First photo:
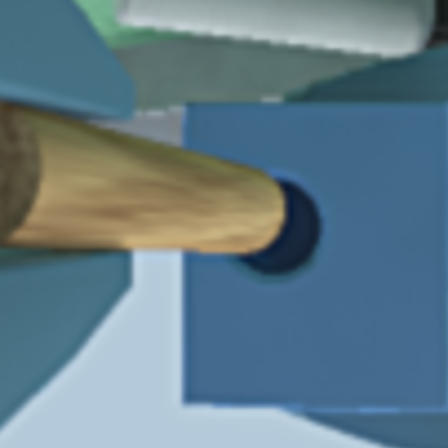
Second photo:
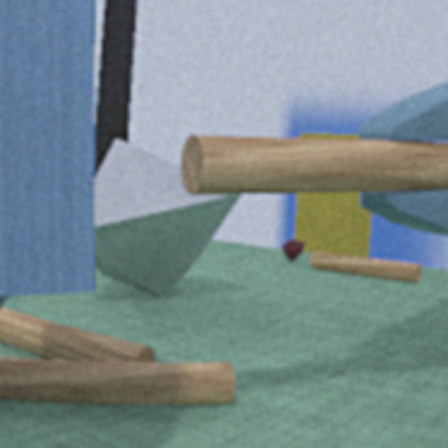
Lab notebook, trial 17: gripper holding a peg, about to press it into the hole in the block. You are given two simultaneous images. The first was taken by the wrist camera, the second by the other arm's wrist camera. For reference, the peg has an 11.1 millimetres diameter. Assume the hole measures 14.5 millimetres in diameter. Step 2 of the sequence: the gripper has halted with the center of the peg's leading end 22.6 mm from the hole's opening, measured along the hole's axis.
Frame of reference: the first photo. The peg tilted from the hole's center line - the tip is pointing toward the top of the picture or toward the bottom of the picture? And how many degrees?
Down, 1.4°
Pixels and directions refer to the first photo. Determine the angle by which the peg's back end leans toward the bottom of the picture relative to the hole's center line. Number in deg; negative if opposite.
-1.4
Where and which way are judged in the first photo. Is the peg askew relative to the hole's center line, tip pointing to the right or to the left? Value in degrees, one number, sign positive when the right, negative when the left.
+3.2
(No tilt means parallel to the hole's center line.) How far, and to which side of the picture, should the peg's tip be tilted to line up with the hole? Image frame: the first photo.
3.2° to the left
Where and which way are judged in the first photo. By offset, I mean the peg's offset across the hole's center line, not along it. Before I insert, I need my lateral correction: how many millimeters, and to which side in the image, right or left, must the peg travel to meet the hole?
1.1 mm, left
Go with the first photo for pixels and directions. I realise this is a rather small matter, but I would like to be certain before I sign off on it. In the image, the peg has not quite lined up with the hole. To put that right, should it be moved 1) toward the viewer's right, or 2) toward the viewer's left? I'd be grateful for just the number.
2
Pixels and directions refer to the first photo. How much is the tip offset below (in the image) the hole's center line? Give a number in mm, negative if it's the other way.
-2.3
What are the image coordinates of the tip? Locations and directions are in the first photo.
(242, 208)
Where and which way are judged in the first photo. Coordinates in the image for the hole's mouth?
(271, 226)
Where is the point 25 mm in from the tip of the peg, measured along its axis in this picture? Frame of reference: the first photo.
(176, 199)
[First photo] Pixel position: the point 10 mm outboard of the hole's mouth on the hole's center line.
(256, 226)
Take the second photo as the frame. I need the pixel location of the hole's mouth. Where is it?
(67, 153)
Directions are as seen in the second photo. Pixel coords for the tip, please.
(191, 165)
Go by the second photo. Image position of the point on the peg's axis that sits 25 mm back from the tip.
(306, 165)
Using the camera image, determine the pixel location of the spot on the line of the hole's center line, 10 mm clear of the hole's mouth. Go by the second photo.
(123, 152)
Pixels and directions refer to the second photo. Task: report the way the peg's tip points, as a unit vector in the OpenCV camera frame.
[-0.91, -0.02, -0.42]
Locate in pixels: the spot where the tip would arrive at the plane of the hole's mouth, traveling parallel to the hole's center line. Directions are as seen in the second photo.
(68, 166)
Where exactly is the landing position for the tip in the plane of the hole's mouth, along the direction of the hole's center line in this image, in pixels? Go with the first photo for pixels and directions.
(279, 211)
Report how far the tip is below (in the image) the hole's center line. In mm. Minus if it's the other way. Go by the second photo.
+2.3
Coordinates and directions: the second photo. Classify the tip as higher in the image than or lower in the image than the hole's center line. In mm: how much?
Lower, 2.3 mm
